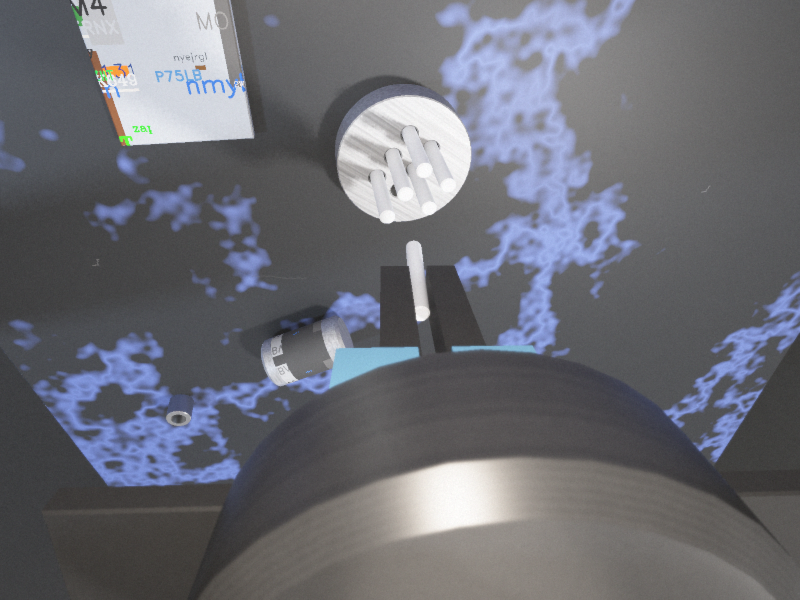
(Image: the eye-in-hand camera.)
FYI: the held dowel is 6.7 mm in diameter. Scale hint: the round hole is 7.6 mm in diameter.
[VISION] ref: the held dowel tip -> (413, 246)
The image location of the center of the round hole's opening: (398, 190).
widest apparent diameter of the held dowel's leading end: 12 px
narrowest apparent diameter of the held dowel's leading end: 11 px
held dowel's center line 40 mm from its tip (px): (419, 299)
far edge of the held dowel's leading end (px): (415, 252)
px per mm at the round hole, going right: 2.0
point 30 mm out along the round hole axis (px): (408, 223)
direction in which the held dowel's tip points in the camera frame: [-0.04, -0.56, 0.83]
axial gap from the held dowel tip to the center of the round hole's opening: 43.0 mm
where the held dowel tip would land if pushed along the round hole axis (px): (398, 196)
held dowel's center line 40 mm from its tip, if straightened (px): (432, 308)
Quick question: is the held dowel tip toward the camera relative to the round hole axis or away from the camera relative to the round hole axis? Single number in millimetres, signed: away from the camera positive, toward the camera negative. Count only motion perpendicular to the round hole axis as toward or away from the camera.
3.3
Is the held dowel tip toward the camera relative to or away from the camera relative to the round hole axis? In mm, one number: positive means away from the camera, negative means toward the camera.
3.3
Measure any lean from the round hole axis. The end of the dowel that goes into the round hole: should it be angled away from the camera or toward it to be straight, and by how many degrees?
Toward the camera, 8°
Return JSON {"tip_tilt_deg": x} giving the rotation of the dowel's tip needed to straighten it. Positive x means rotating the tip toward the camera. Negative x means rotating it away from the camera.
{"tip_tilt_deg": 8}
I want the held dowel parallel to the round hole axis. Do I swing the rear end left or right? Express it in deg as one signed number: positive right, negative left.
5
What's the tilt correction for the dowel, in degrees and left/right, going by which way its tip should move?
5° left
